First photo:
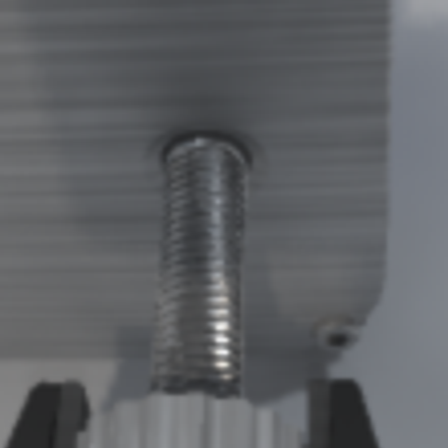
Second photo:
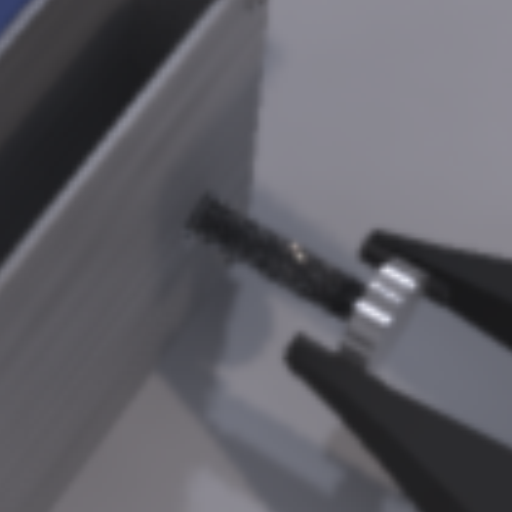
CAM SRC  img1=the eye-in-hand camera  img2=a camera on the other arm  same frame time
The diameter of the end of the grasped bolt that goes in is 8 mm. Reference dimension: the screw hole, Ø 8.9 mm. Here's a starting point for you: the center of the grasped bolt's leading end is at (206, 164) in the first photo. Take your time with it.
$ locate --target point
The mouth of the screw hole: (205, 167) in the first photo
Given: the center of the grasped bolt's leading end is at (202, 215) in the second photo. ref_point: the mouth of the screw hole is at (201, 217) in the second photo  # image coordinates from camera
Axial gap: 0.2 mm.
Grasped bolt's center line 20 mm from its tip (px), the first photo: (198, 336)
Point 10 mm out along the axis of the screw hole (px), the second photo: (252, 245)
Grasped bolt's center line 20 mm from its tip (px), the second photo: (305, 274)
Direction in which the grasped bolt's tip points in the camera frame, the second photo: [-0.82, -0.49, 0.28]
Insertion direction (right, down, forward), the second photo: [-0.83, -0.48, 0.28]
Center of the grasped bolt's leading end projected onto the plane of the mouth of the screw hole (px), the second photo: (201, 215)
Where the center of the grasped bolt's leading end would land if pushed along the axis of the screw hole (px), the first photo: (206, 162)
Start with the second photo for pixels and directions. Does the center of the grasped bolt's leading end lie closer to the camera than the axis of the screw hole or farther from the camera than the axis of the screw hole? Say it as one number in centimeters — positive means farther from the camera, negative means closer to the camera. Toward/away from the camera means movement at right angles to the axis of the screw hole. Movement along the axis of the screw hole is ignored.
-0.1
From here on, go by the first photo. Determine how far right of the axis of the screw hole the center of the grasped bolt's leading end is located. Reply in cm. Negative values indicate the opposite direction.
0.0
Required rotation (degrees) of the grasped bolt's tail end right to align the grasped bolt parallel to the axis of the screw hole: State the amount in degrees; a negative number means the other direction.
1
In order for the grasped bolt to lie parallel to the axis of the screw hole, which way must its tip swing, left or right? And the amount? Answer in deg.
1° left
